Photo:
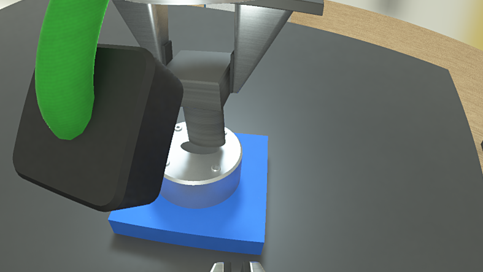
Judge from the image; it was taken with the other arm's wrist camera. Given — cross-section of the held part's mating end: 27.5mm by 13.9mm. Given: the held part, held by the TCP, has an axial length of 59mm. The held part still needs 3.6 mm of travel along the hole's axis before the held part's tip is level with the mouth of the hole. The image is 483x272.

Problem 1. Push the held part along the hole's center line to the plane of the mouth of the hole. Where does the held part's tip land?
(206, 144)

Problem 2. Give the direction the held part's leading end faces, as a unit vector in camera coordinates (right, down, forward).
[0.09, 0.76, 0.64]

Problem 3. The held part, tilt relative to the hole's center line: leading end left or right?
right

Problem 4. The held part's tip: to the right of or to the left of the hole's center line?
right

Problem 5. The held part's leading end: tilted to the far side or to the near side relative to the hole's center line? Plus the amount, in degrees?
0°

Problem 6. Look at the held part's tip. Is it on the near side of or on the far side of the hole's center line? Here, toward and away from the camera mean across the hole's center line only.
far side

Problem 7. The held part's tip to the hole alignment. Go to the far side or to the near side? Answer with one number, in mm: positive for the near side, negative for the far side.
2.6

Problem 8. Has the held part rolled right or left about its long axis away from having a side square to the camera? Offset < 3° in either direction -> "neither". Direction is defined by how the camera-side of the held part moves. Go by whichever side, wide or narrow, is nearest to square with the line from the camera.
left

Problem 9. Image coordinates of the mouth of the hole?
(199, 147)

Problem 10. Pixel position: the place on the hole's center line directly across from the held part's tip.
(199, 143)

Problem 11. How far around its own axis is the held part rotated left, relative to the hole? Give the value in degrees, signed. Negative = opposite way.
10

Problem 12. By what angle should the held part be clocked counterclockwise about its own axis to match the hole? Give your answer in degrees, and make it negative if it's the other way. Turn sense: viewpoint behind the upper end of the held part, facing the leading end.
10

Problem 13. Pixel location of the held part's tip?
(206, 140)

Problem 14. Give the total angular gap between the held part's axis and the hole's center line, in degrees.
5
